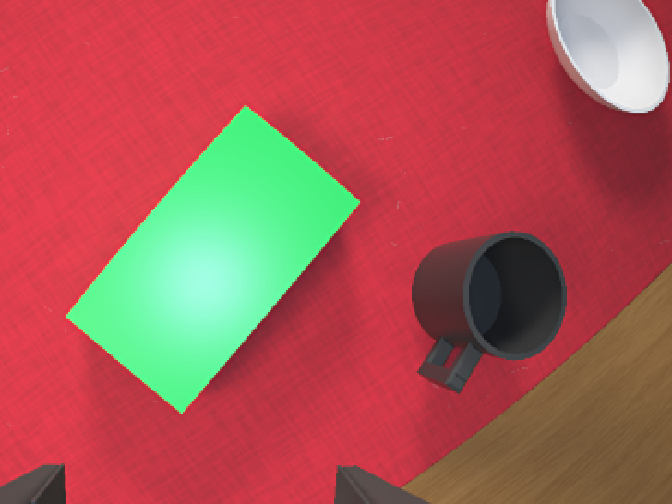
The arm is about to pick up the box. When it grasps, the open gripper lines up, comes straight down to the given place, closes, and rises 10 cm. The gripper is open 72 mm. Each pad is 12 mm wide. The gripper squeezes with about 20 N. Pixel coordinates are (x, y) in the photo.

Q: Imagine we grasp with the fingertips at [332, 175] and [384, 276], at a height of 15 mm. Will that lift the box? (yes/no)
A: no
